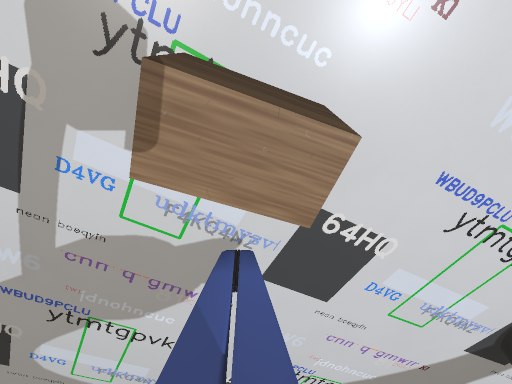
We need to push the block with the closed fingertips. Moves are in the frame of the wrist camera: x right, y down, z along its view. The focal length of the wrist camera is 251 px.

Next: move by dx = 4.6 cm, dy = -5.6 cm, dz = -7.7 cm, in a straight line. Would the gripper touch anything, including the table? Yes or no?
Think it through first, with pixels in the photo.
Path of the gripper's tip: [237, 252] to [411, 91]
Height above the table: 1.3 cm to 5.2 cm
After 4.8 cm, a finger hits the block at [309, 227].
Answer: Yes
